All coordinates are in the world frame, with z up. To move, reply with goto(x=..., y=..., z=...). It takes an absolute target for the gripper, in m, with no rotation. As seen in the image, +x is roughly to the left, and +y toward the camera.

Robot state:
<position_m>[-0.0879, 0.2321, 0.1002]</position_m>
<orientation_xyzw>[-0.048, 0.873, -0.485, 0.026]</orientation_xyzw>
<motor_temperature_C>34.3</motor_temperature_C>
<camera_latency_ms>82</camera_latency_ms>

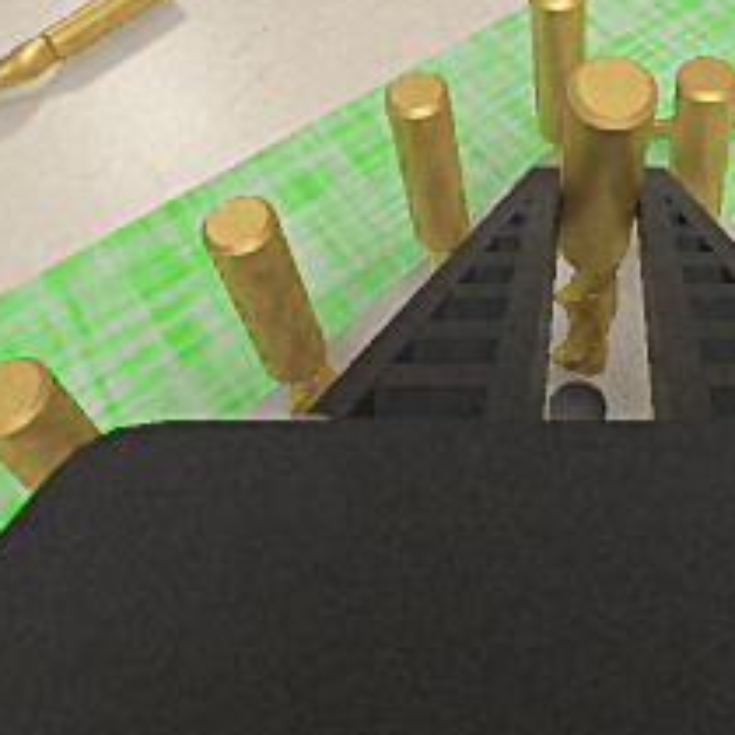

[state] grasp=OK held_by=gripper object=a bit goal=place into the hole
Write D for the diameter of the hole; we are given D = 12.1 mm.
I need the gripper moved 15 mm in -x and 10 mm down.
goto(x=-0.1029, y=0.2321, z=0.0902)
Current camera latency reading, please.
82 ms
